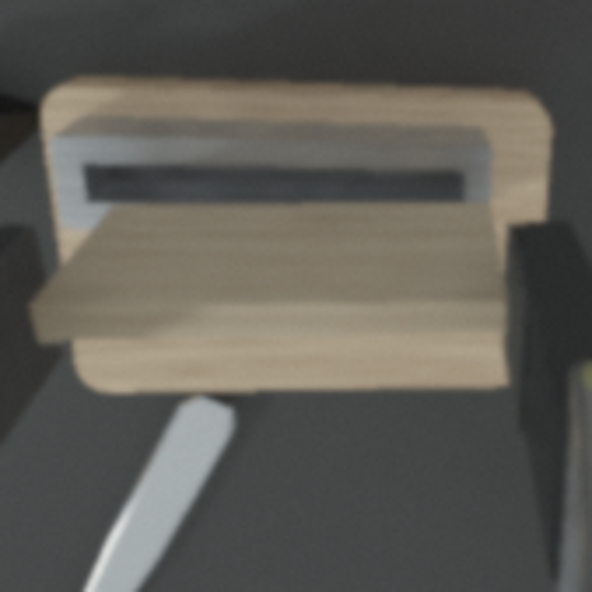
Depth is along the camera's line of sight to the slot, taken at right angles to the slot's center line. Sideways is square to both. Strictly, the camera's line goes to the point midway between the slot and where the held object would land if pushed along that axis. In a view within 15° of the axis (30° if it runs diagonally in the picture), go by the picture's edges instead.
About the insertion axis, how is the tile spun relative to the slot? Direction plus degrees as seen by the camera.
CCW 2°
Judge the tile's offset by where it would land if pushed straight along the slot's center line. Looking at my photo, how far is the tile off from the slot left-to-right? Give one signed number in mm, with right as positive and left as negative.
+6 mm
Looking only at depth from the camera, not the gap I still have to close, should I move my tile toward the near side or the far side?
Toward the near side.
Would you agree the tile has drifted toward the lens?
No
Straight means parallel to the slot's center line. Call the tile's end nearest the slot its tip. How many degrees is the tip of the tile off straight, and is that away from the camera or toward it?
4°, toward the camera
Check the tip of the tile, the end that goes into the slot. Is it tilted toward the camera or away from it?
Toward the camera
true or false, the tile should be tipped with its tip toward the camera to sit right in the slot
false
